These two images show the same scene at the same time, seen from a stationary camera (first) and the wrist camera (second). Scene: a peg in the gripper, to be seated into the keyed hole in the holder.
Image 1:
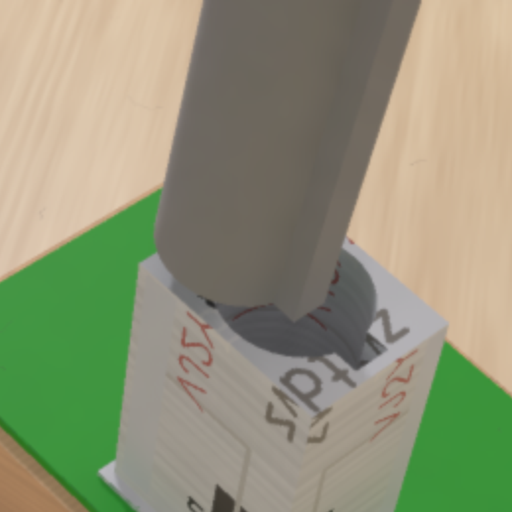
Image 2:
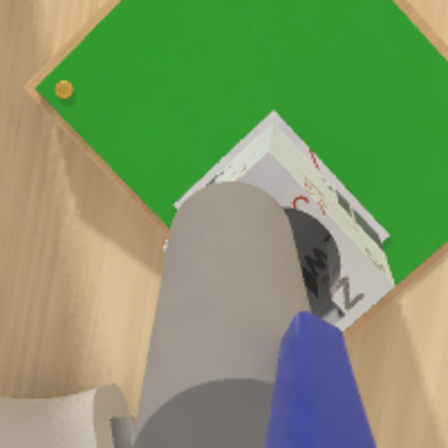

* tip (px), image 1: (235, 242)
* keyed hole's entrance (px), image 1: (295, 293)
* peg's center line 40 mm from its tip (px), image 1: (283, 60)
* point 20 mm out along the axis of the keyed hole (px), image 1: (313, 205)
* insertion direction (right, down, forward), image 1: [-0.16, 0.58, 0.80]
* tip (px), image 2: (230, 242)
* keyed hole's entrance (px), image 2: (278, 268)
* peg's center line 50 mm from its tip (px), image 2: (232, 311)
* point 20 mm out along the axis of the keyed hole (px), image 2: (276, 290)
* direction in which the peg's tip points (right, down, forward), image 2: [0.03, -0.30, 0.95]
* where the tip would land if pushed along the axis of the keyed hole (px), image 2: (231, 238)
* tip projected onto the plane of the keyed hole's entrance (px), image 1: (232, 258)
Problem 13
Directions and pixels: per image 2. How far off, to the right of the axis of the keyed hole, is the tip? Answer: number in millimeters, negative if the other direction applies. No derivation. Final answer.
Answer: -10.0
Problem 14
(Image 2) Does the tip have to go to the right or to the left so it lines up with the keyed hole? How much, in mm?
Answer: right, 10.0 mm
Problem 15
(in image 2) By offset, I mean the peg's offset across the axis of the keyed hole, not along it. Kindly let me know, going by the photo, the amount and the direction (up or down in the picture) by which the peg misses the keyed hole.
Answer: Up, 6.1 mm
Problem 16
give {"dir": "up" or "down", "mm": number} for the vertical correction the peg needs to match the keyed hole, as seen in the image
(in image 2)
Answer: {"dir": "down", "mm": 6.1}
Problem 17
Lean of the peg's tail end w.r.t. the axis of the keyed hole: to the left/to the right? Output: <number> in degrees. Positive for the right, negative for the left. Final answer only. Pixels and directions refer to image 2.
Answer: 3
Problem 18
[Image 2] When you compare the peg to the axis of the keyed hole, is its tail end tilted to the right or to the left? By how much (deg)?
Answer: right, 3°
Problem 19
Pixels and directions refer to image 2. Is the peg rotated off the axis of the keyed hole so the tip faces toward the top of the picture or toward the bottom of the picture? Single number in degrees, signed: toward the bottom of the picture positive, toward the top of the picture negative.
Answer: -2
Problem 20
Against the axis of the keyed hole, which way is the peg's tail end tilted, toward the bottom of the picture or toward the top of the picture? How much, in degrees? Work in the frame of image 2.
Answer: down, 2°
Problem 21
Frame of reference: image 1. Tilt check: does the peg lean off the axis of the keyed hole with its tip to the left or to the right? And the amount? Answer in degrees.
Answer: left, 3°
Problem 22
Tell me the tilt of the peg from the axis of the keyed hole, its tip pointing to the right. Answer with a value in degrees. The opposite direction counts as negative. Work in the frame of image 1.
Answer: -3
